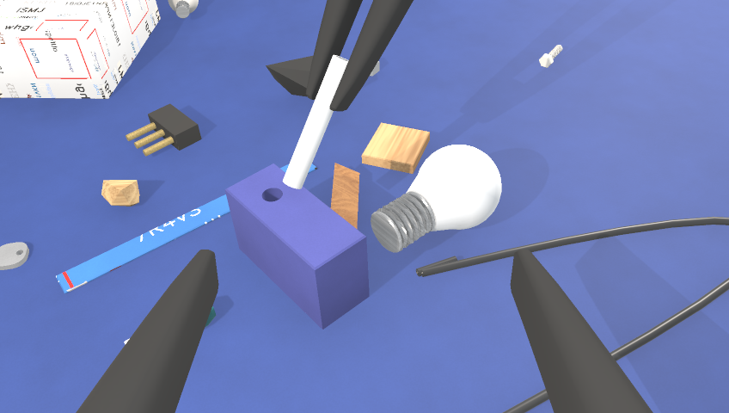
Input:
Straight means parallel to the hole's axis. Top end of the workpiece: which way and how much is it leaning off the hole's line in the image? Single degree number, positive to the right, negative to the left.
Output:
29°
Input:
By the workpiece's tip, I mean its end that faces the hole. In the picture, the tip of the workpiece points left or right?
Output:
left
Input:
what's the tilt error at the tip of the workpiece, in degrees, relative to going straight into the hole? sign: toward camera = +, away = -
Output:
+20°
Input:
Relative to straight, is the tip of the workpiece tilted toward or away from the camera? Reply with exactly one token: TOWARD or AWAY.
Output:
TOWARD
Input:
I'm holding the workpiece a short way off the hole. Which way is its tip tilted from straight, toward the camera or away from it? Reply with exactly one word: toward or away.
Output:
toward
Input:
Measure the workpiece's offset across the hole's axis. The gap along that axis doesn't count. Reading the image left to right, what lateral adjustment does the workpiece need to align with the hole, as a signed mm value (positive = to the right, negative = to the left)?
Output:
-11.1 mm
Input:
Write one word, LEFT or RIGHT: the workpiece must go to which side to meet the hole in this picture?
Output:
LEFT
